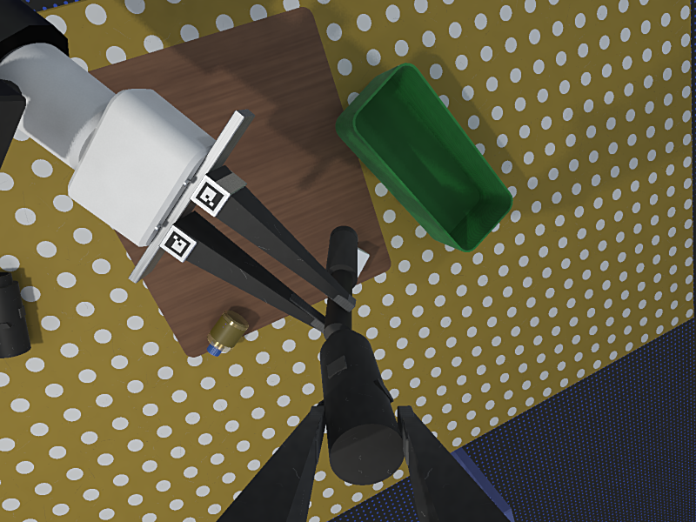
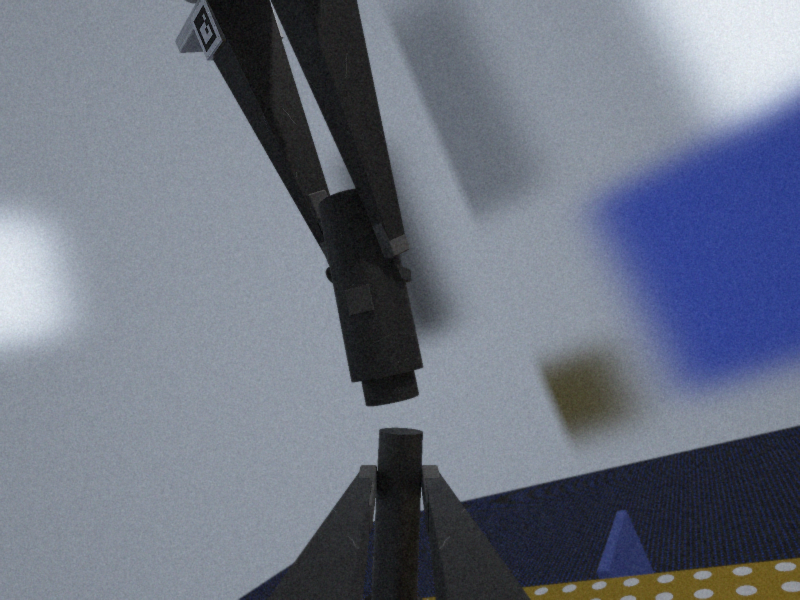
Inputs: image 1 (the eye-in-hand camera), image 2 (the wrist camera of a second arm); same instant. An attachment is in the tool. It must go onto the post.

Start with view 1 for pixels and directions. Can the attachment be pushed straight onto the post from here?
No. Swing the attachment's tail end 7° to the left and 12° away from the viewer, pivoting on its leading end. Move the attachment 4 mm to the left and 2 mm away from the viewer. Then slide it straight on.
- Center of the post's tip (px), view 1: [337, 334]
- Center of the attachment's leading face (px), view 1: [344, 345]
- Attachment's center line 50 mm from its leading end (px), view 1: [355, 399]
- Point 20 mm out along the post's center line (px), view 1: [336, 357]
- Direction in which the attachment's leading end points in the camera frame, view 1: [-0.12, -0.31, 0.94]
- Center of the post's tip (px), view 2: [401, 431]
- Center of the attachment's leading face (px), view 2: [392, 400]
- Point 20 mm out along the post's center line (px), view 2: [403, 379]
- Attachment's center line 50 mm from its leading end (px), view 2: [368, 279]
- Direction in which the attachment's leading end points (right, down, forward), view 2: [0.20, 0.97, -0.11]
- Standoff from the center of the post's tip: 11 mm
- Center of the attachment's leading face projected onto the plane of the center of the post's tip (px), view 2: [391, 429]
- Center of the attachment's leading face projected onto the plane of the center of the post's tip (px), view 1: [344, 332]
